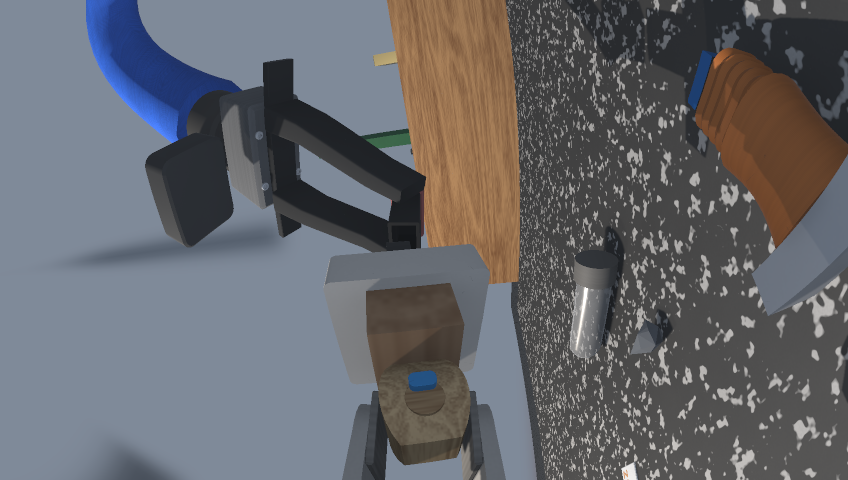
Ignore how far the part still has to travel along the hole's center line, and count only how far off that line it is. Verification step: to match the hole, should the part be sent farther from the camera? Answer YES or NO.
NO

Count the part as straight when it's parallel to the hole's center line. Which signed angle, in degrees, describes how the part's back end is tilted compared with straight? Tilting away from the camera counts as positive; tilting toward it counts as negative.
-2°

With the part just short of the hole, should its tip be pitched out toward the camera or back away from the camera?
Out toward the camera

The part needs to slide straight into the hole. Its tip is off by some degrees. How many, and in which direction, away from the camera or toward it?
2 degrees, away from the camera.

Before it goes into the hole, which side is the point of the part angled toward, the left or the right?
It's angled toward the left.

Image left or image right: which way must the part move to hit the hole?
Image right

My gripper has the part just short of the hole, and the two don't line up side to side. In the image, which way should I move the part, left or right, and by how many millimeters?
Right, 1.7 mm

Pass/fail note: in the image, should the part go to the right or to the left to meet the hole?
To the right
